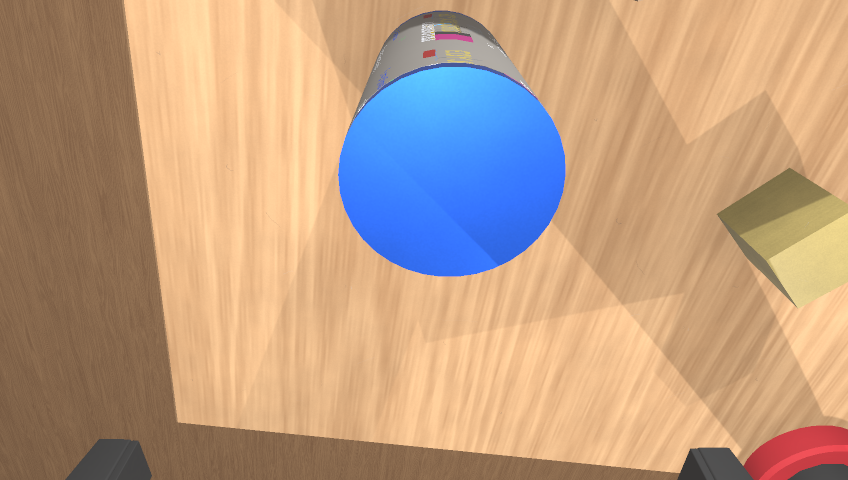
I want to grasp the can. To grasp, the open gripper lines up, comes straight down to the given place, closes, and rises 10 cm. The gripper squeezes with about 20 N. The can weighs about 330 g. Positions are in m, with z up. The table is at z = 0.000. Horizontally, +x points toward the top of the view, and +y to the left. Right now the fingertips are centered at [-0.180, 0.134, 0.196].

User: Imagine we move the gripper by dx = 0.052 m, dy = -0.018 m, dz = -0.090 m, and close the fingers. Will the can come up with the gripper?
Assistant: No

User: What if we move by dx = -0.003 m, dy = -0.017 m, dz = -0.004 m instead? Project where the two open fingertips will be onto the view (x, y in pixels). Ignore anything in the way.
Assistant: [242, 450] and [752, 457]

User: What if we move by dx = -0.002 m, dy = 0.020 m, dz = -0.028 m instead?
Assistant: [117, 361] and [545, 368]

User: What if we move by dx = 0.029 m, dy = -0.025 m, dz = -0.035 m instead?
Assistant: [296, 233] and [756, 241]

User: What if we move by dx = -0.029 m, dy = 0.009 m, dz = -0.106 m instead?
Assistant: [268, 273] and [527, 277]

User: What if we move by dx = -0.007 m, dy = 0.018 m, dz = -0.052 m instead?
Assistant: [175, 315] and [534, 321]
